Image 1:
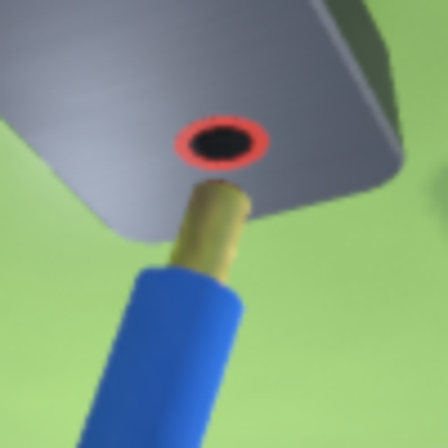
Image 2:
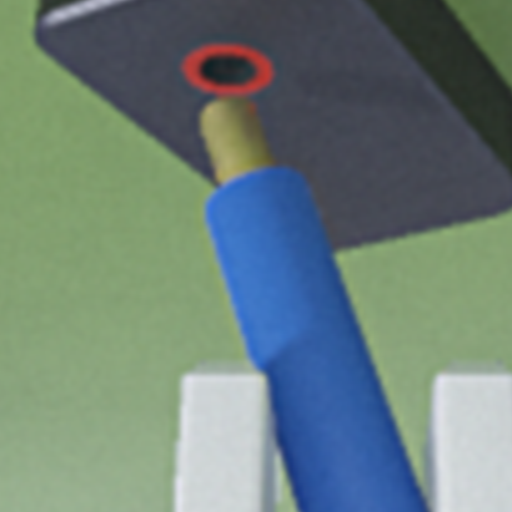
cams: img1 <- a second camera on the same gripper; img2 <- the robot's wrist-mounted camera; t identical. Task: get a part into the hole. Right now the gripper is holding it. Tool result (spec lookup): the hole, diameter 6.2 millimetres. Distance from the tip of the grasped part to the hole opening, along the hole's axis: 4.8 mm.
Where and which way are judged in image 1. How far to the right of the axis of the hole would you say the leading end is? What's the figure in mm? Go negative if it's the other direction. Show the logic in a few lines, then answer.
Leading end at (223, 190), hole at (221, 143)
Gap along the axis ≈ 4.8 mm
Pushed straight in, it lands at (220, 147)
Its miss has a component of 0.9 px to the left
Scale that way ≈ 10.65 px/mm
Offset = 0.9 / 10.65 = 0.1 mm
Answer: -0.1
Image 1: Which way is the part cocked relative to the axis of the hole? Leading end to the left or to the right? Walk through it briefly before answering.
Leading end at (223, 190)
20 mm back along its center line: (159, 385)
If it were straight, that would be at (235, 390)
The difference has a component of 75.9 px to the left
At about 11.72 px/mm, that's 75.9 / 11.72 = 6.5 mm
Its rear end leans asin(6.5 / 20) = 19° that way, so its leading end points to the right
Answer: right
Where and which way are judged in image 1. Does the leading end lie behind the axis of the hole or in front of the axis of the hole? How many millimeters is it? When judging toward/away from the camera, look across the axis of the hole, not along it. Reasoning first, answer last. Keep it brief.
Image 1: leading end at (223, 190), hole at (221, 143)
Image 2: leading end at (225, 108), hole at (228, 70)
Let g be the gap along the axis, d the offset away from image 1's camera, and s the offset to the right in image 1
s ≈ -0.1 mm
In image 1 it looks 4.3 mm out along the axis: 0.83 g + 0.56 d = 4.3
In image 2 it looks 3.7 mm out along the axis: 0.84 g - 0.53 d + 0.13 s = 3.7
Solving: g = 4.8 mm, d = 0.6 mm
Answer: 0.6 mm behind
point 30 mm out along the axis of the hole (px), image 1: (238, 444)
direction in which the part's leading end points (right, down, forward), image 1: [0.32, -0.86, 0.41]
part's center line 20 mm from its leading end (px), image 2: (284, 282)
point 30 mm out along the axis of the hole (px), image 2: (211, 358)
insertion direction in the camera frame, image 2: [0.00, -0.86, 0.50]
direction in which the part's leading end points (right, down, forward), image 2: [-0.32, -0.78, 0.53]
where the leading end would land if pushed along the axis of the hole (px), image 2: (227, 66)
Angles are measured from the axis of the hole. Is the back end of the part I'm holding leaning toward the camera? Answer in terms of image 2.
Yes.
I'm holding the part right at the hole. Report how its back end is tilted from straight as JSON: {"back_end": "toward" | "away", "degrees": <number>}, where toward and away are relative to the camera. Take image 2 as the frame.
{"back_end": "toward", "degrees": 6}
